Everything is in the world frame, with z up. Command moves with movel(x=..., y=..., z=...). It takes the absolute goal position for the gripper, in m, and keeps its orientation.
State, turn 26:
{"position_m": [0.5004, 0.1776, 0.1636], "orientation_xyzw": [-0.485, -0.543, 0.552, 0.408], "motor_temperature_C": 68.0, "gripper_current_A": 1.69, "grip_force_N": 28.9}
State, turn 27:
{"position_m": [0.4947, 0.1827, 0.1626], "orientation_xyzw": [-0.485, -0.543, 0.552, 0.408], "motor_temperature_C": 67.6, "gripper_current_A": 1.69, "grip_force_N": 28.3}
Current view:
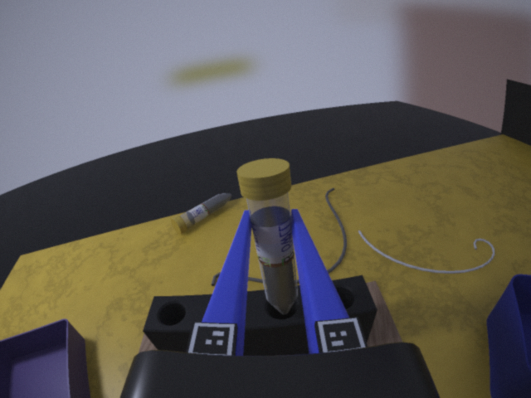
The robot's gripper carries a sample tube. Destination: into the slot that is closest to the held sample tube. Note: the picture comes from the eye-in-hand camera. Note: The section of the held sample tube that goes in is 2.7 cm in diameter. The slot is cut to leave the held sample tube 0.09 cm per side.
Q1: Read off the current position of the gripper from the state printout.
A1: [0.4947, 0.1827, 0.1626]

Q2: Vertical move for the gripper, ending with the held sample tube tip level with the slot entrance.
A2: movel(x=0.4947, y=0.1827, z=0.1616)

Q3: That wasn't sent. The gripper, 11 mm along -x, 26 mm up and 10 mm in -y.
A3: movel(x=0.4837, y=0.1727, z=0.1886)
